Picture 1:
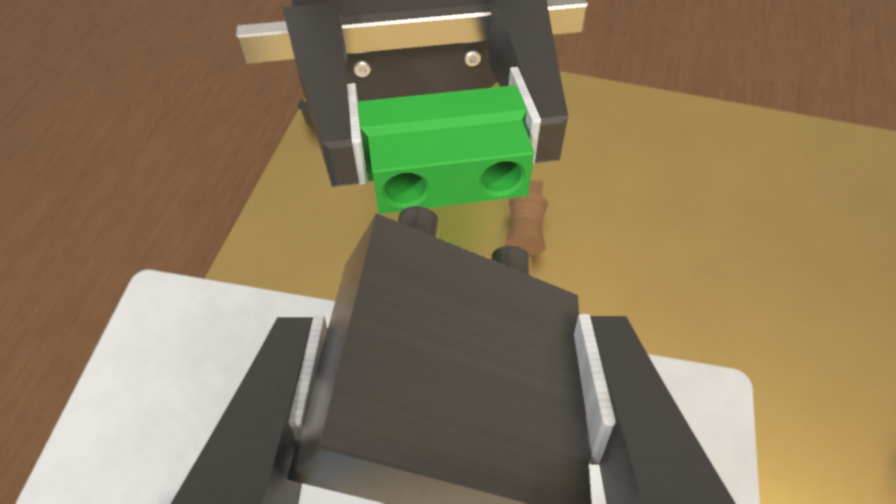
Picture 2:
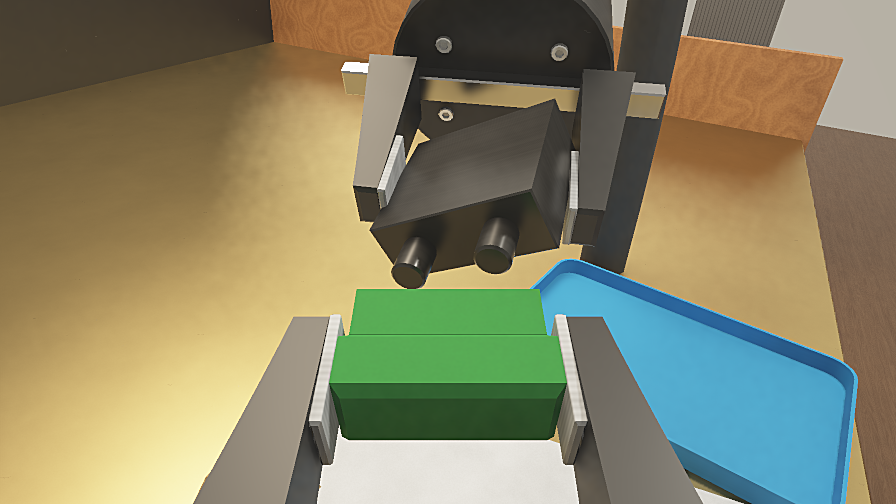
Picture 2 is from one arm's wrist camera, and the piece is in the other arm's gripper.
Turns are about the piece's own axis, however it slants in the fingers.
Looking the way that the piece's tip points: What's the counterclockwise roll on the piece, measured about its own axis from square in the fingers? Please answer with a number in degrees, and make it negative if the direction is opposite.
-27

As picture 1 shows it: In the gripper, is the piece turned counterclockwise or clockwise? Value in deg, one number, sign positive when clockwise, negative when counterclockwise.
27
